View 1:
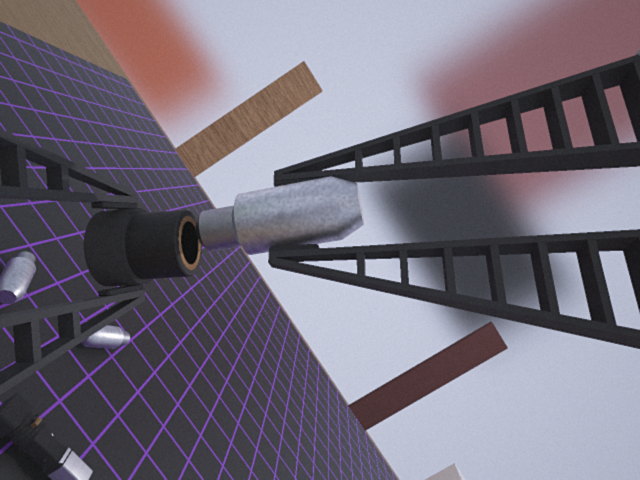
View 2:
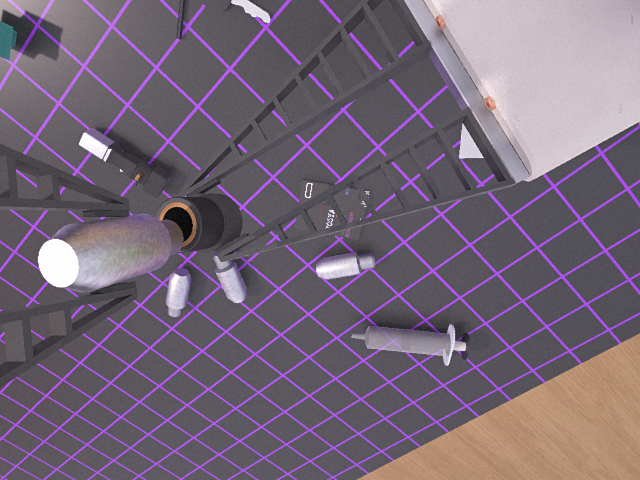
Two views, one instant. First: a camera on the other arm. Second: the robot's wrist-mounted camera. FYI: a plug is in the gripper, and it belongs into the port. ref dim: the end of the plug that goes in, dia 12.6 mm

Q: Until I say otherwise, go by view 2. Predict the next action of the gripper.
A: Swing the plug's back end 4° toward the top of the picture and 4° to the far side, pivoting on its tip. Shift the plug 3.9 mm toward the top of the picture and 1.2 mm to the near side. Then push it straight in.
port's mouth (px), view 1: (190, 242)
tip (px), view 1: (202, 232)
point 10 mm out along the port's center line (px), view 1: (222, 240)
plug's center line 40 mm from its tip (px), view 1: (329, 209)
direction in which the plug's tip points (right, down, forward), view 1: [-0.98, 0.16, 0.15]
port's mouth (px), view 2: (177, 225)
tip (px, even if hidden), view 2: (170, 236)
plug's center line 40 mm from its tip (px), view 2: (85, 256)
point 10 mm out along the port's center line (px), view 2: (158, 226)
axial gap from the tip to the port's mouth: 3.0 mm
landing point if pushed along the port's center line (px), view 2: (175, 236)
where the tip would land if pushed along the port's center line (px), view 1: (192, 232)
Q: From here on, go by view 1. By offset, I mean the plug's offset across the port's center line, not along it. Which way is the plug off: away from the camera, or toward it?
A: away
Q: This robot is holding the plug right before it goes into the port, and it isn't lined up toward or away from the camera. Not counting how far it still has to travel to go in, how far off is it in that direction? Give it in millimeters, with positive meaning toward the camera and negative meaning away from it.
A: -2.8 mm
